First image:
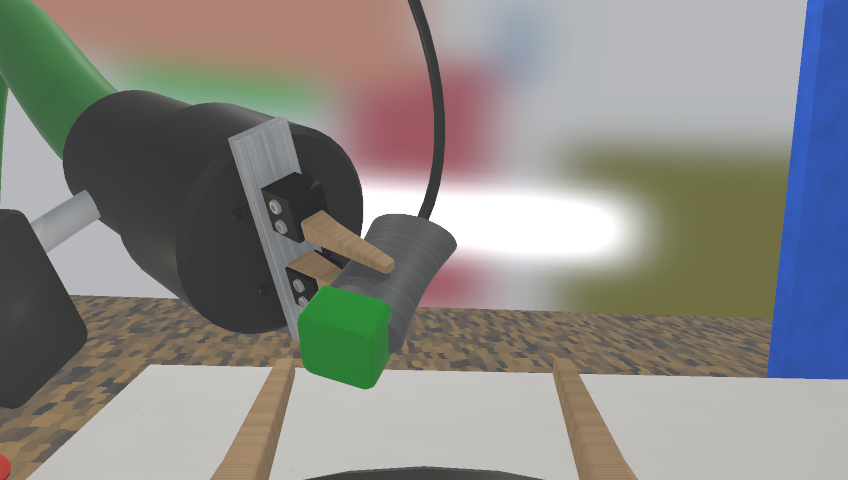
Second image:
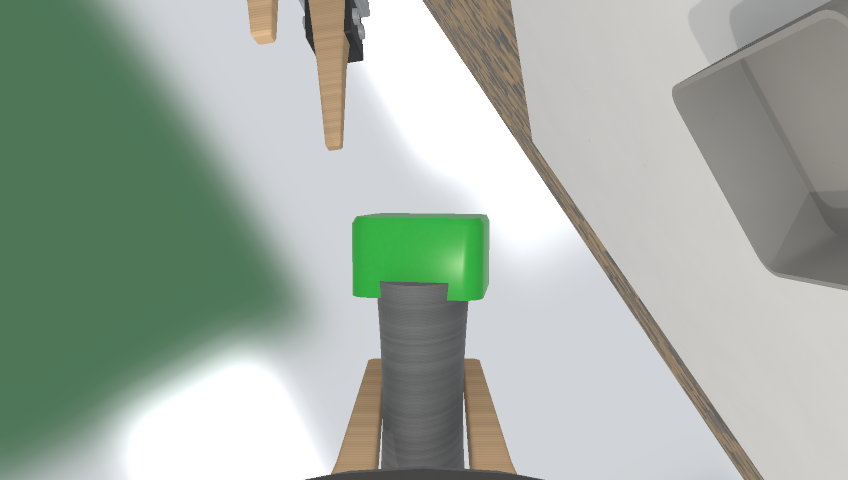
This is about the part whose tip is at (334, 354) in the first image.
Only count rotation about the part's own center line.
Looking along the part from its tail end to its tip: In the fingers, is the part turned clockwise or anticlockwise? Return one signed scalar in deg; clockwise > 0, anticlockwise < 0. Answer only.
-9
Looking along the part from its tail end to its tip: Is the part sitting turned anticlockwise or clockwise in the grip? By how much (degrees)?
9° anticlockwise
